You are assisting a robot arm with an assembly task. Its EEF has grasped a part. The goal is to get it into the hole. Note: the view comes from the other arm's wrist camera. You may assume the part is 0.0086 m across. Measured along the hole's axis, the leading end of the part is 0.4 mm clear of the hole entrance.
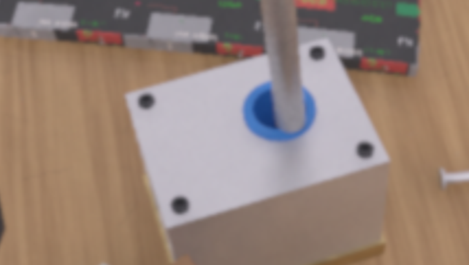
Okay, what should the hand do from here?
Swing the part's back end 2° to the right, pivoting on its tip. Shift the part 3.2 mm to the left and 5.4 mm away from the viewer. Then slide it straight in.
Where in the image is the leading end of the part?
[290, 121]
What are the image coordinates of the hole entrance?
[279, 107]
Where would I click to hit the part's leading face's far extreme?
[290, 109]
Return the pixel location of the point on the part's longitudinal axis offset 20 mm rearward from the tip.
[285, 74]
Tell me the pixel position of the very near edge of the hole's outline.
[280, 129]
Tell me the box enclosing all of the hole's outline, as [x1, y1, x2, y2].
[252, 87, 306, 129]
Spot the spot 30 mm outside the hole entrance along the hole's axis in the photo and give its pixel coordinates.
[275, 38]
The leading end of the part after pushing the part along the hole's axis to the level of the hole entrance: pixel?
[290, 121]
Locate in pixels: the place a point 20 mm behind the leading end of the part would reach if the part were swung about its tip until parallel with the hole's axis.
[288, 76]
